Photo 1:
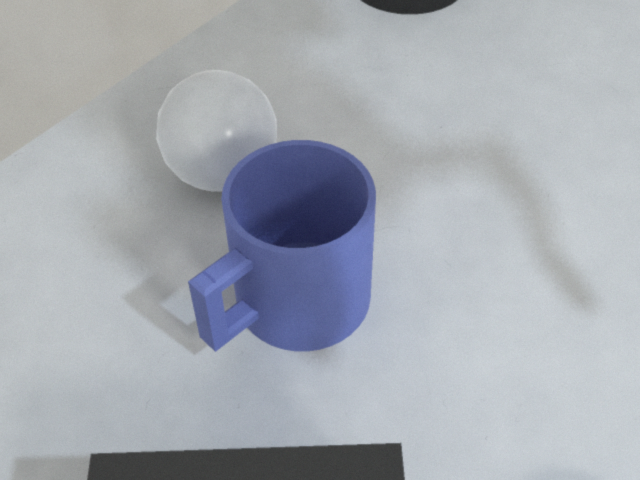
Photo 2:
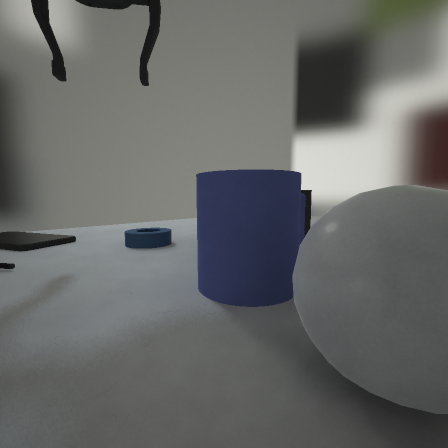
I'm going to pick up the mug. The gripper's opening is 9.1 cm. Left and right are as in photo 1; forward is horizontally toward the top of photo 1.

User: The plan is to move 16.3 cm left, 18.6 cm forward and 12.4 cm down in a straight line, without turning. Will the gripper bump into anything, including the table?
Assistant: No.
